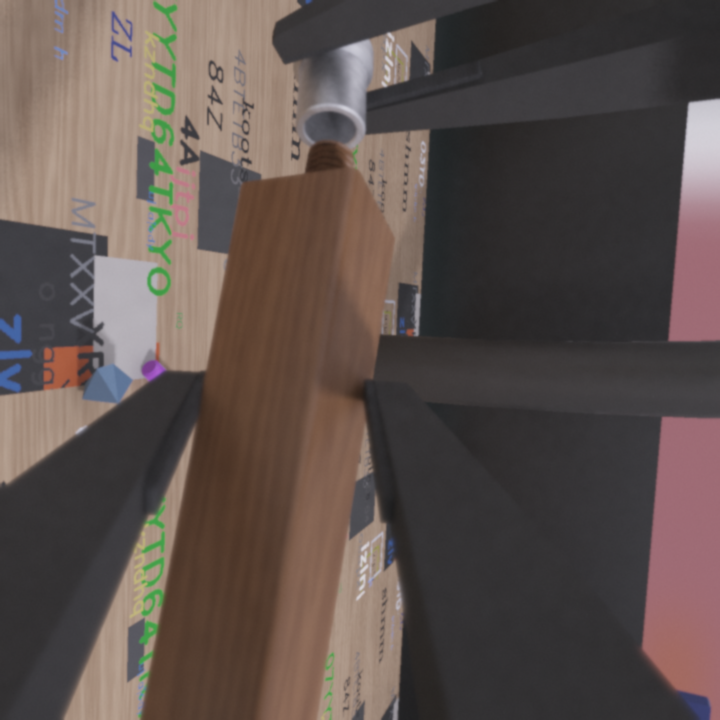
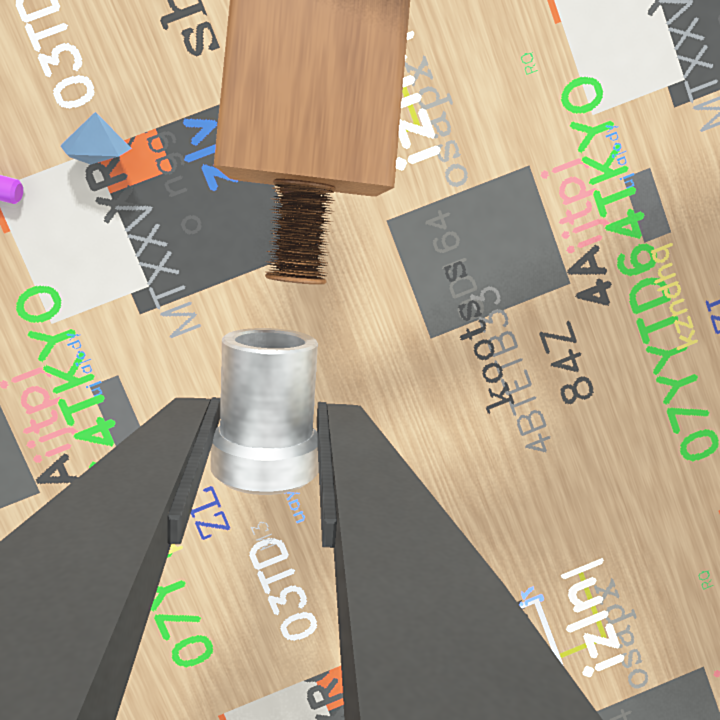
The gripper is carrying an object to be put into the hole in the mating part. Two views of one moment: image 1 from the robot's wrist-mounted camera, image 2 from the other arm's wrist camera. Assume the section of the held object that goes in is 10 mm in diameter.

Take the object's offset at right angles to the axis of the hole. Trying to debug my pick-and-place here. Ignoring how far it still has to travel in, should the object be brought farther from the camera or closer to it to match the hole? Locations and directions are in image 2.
Farther
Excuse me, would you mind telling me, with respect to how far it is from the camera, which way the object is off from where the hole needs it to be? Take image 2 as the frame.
Too near the camera
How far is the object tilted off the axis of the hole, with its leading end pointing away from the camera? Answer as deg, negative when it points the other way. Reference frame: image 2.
-5
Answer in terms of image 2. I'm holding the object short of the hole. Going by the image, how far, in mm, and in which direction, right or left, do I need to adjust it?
3.6 mm, left
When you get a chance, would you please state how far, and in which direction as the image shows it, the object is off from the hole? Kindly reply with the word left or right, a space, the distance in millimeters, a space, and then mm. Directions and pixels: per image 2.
right 3.6 mm
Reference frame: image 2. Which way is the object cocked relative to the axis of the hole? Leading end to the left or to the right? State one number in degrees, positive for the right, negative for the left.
-3
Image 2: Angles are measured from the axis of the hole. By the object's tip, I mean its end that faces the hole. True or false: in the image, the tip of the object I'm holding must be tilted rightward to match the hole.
True
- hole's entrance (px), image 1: (330, 130)
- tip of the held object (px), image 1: (331, 154)
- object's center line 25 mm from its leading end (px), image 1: (313, 256)
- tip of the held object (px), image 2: (295, 281)
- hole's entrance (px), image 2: (270, 338)
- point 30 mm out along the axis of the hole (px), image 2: (277, 145)
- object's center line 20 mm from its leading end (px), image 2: (307, 148)
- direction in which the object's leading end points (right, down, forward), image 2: [-0.11, 0.98, 0.18]
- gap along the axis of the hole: 10.0 mm
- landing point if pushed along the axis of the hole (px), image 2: (292, 343)
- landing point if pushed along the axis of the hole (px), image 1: (333, 117)
